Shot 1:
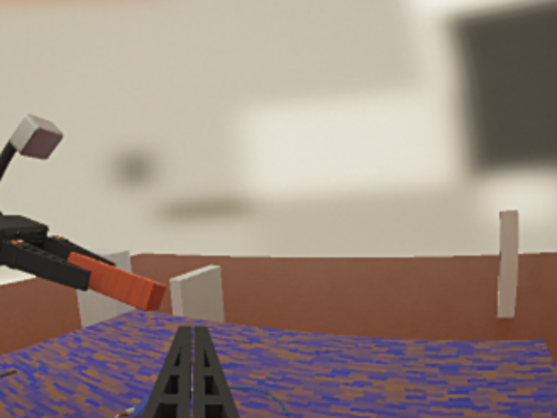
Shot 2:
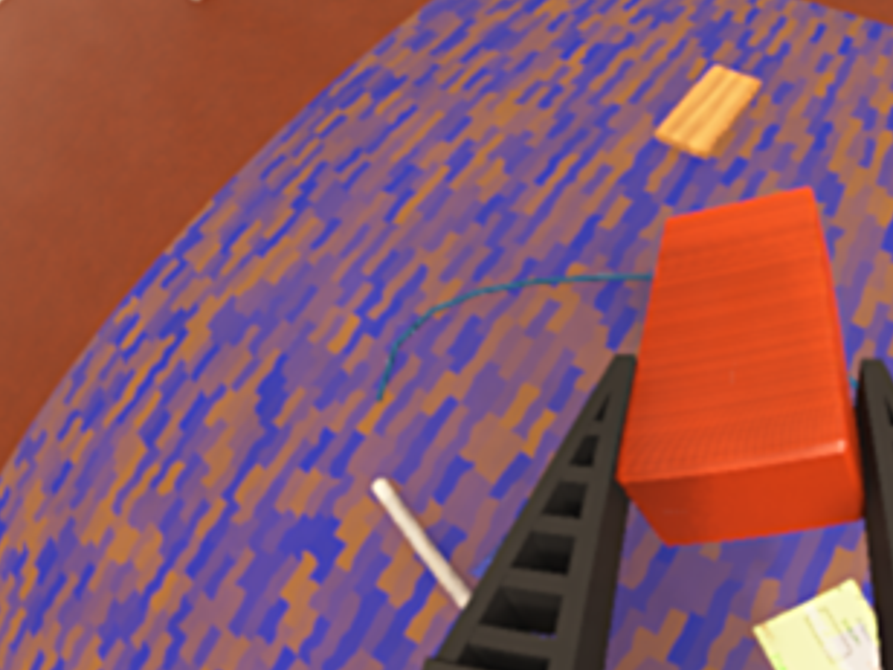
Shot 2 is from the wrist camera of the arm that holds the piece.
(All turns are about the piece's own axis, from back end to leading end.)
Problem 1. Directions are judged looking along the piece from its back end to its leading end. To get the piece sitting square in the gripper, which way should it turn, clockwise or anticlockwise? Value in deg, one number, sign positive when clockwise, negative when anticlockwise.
15
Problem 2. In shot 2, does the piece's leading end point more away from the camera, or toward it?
Away
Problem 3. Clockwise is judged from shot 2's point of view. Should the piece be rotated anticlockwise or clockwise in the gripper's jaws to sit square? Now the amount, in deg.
Clockwise, 15°
